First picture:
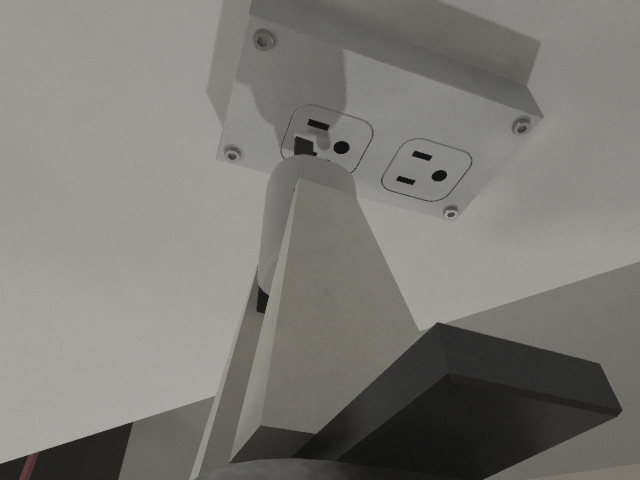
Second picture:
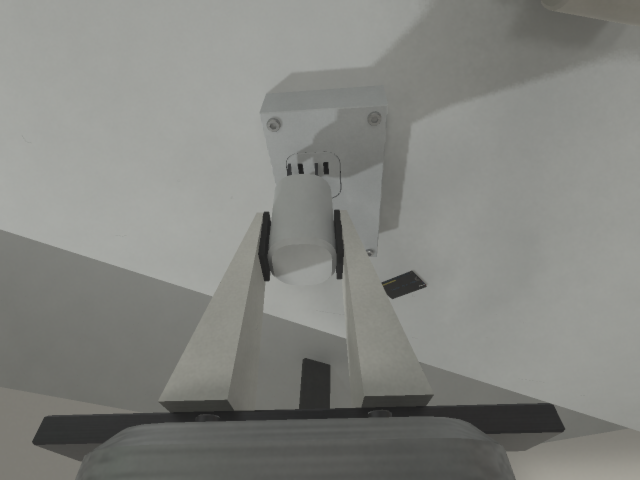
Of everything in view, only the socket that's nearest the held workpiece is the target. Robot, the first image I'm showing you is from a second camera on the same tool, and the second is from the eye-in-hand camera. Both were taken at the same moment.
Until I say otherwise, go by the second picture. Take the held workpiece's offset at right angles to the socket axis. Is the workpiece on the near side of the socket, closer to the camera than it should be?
Yes

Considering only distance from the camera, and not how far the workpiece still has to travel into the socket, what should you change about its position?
Move it farther from the camera

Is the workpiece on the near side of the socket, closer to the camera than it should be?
Yes

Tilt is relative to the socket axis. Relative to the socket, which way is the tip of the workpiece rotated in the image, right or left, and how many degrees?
Left, 4 degrees

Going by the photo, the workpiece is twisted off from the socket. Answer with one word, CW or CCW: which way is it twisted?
CW

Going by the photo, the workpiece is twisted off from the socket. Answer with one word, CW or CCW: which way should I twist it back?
CCW

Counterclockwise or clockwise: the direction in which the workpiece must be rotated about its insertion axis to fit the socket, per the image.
counterclockwise

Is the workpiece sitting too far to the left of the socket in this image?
Yes

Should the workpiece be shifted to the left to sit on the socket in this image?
No

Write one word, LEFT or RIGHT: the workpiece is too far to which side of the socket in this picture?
LEFT
